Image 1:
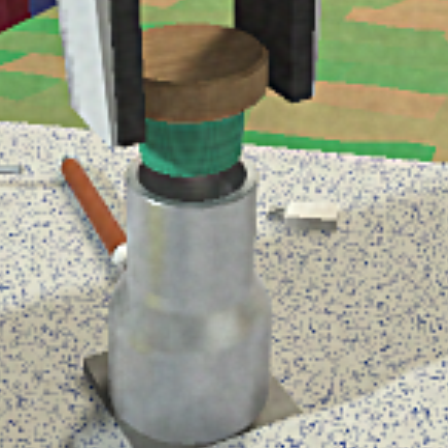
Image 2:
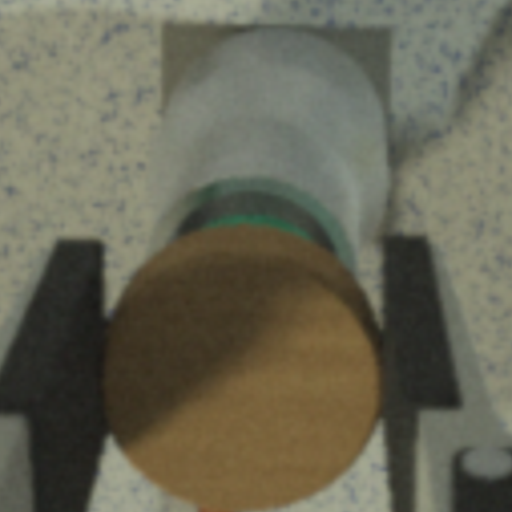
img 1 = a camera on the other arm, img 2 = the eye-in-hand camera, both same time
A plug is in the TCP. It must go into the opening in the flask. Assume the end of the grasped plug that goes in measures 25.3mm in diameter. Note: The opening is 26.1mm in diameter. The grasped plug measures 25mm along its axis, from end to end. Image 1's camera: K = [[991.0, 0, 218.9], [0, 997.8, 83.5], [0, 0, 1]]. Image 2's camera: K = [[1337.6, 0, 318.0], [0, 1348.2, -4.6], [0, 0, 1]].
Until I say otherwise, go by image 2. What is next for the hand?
It's lined up and straight, so guide it straight in.
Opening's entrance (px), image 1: (191, 172)
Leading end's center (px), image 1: (191, 150)
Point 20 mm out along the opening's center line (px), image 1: (192, 95)
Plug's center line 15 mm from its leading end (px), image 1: (189, 92)
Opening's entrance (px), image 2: (250, 277)
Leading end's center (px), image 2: (250, 294)
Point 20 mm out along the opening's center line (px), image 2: (239, 342)
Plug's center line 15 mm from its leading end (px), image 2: (244, 347)
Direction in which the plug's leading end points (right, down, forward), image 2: [0.00, -0.24, 0.97]
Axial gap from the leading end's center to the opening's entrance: 5.9 mm
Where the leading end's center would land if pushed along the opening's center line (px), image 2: (253, 276)
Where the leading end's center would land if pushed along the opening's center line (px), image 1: (190, 172)
